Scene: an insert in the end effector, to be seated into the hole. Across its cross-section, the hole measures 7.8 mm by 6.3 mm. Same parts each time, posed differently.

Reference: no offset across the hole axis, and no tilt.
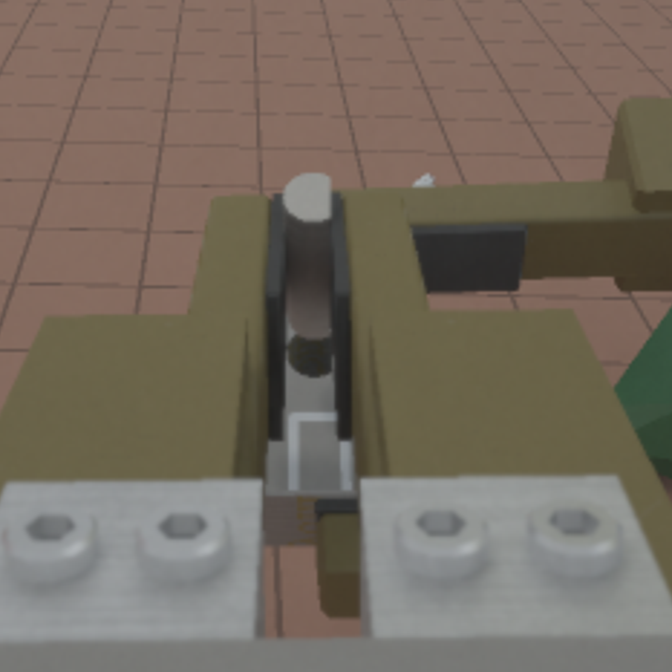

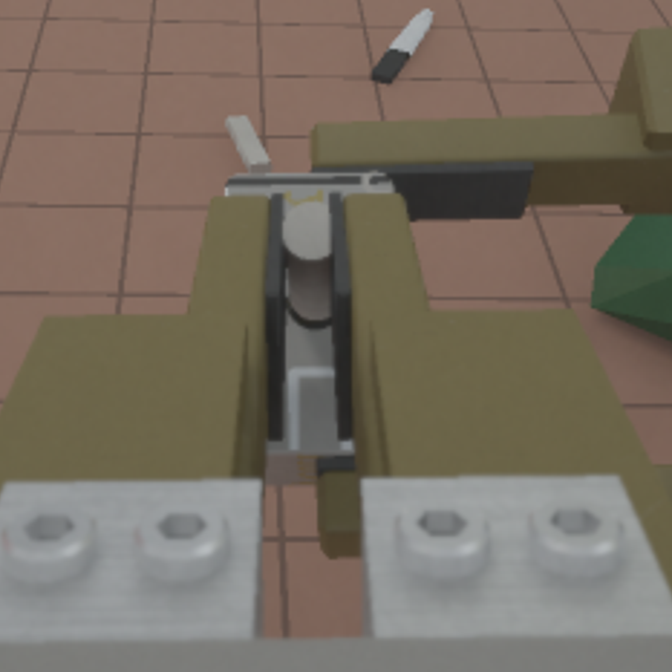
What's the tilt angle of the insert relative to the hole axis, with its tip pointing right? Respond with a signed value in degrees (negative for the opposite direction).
1

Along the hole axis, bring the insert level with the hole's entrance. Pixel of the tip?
(315, 301)

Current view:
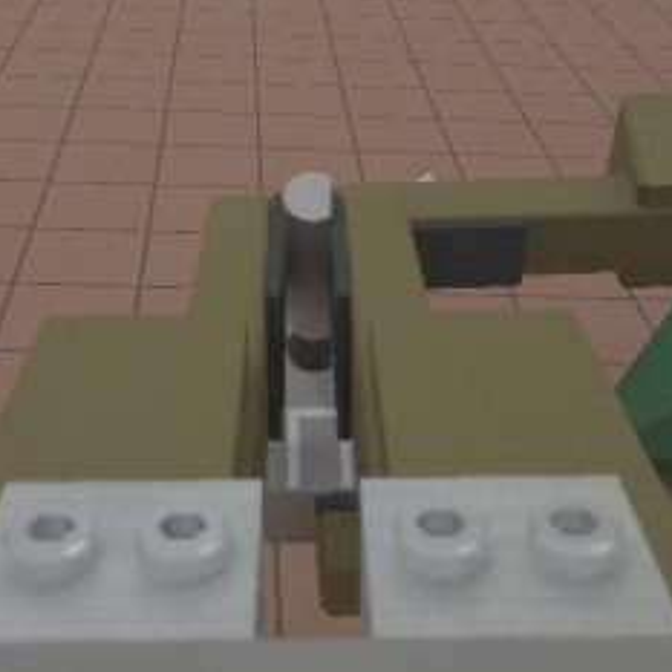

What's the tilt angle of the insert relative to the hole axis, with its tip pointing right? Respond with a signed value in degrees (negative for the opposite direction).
0

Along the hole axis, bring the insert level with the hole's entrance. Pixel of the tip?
(314, 345)

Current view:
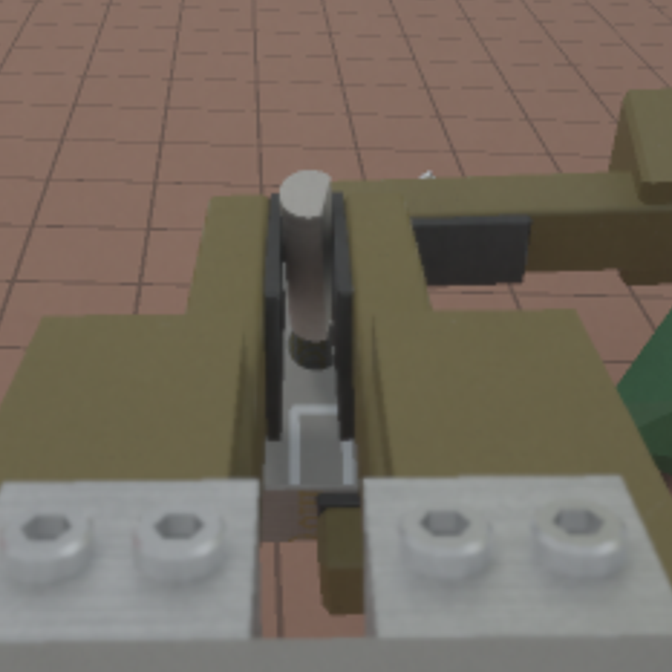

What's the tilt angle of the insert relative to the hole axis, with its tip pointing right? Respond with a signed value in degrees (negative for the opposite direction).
2

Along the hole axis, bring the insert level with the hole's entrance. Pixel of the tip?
(316, 343)

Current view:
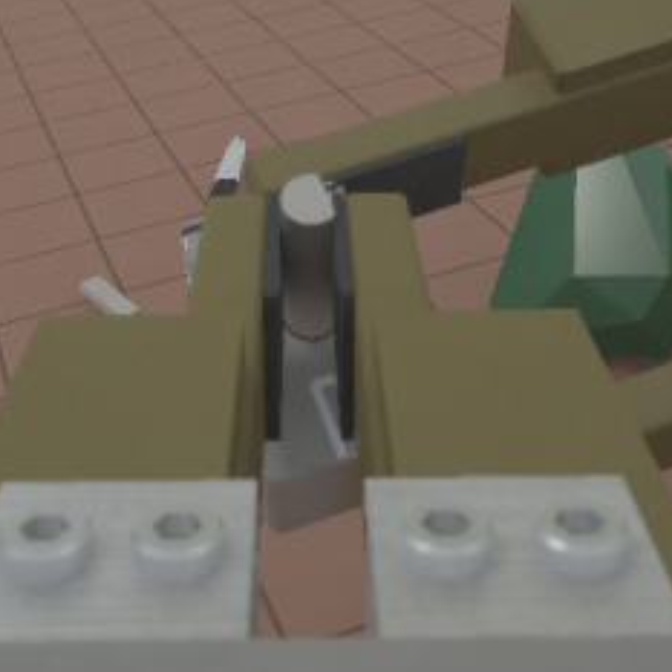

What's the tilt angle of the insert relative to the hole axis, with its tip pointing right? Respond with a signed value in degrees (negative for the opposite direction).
0

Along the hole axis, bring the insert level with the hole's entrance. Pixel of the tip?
(311, 315)

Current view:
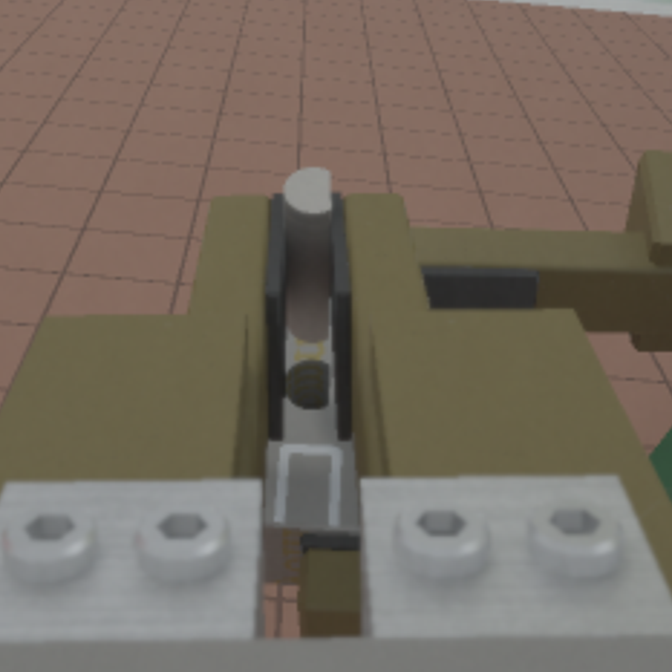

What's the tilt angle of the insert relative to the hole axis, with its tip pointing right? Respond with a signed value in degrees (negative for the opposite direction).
0

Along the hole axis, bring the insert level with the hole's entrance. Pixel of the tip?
(313, 361)

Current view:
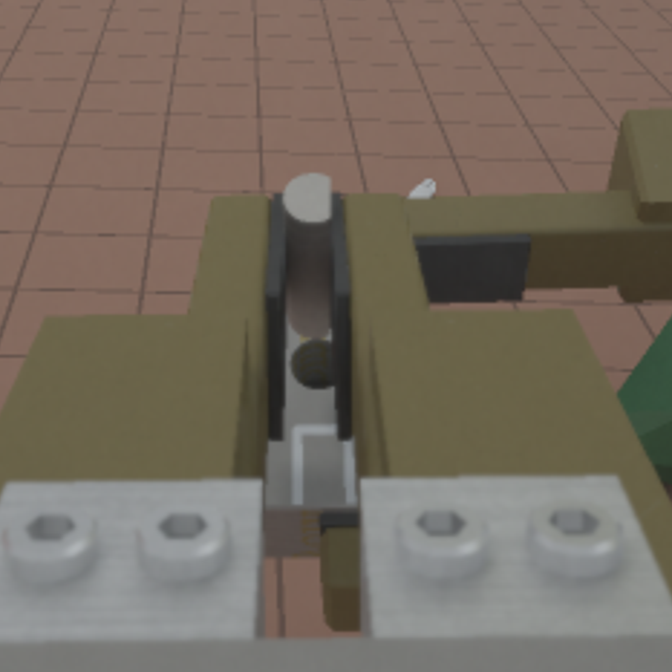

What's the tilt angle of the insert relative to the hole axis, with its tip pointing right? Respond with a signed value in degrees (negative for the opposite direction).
0

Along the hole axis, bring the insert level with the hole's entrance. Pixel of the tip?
(314, 355)
